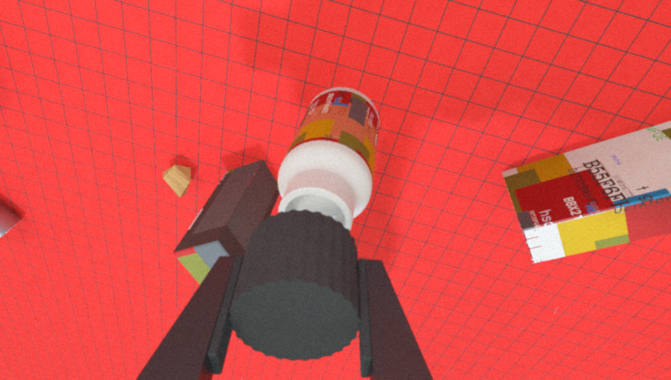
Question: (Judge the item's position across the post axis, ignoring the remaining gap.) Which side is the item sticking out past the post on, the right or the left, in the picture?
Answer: left
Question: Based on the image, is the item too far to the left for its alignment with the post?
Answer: Yes
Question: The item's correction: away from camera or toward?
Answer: Away from the camera.
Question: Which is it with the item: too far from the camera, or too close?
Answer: Too close to the camera, 3.2 mm.
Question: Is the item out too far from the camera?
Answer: No
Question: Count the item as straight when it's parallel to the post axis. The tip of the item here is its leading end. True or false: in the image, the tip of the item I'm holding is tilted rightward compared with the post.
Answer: False
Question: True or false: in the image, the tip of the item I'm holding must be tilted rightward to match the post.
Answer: True
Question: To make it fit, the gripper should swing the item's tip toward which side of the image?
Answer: Right
